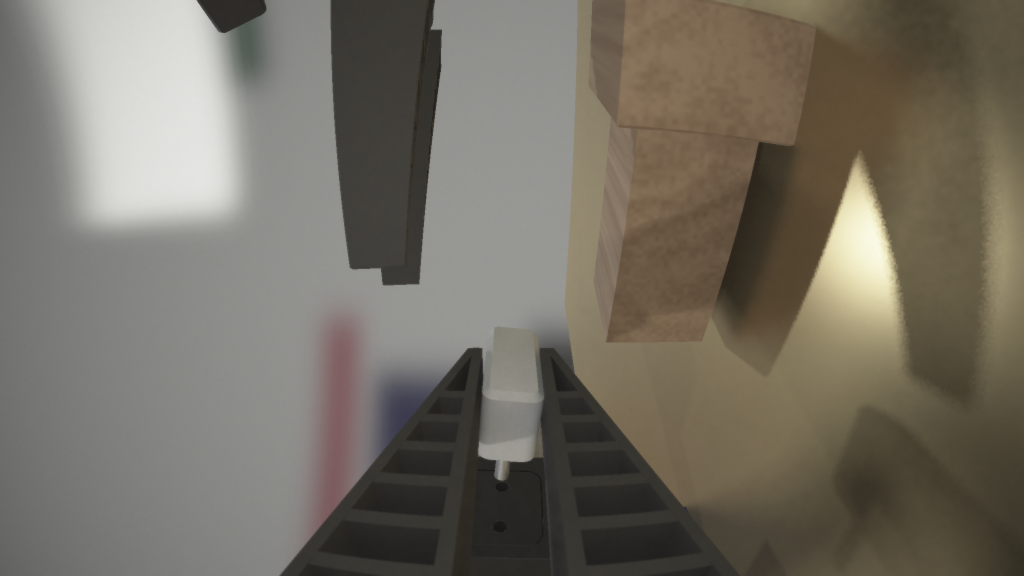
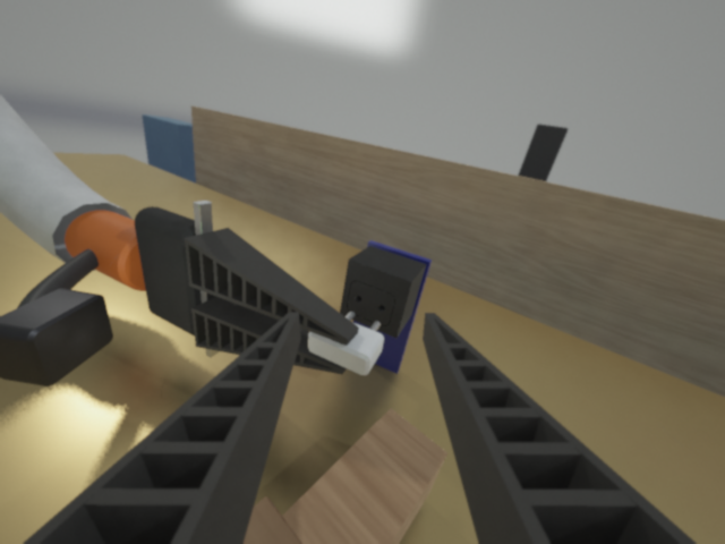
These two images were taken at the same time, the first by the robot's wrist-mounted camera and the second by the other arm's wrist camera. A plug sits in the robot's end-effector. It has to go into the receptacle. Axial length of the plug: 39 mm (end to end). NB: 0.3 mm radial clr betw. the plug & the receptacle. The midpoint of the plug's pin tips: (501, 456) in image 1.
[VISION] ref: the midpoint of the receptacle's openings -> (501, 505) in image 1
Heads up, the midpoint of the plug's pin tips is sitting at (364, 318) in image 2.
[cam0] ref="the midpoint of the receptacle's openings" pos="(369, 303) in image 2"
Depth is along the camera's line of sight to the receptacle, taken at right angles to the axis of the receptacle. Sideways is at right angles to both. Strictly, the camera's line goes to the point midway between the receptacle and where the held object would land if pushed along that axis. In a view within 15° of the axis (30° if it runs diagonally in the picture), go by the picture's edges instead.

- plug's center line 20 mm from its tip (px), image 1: (507, 409)
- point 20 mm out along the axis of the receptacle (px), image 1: (500, 466)
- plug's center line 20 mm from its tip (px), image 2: (351, 335)
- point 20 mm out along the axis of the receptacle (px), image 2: (358, 315)
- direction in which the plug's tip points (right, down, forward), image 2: [0.42, -0.41, 0.81]
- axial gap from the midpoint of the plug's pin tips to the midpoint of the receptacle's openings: 19.5 mm
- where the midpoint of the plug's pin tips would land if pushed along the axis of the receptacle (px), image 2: (375, 306)
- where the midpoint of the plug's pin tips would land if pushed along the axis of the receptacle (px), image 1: (502, 495)
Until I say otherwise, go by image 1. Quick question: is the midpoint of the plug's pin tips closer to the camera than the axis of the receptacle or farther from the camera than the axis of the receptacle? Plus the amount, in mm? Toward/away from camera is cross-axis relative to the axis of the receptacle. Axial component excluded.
5.0 mm farther
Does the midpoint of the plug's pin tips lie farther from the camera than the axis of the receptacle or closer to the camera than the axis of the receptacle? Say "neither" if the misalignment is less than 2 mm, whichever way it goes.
farther
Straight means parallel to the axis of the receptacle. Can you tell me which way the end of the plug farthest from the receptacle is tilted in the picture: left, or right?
Right
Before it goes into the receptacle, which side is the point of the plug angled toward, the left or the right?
It's angled toward the left.
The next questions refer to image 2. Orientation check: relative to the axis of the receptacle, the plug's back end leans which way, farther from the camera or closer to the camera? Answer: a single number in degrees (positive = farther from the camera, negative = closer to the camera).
4.5
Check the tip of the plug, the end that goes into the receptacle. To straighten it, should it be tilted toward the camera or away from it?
Away from it
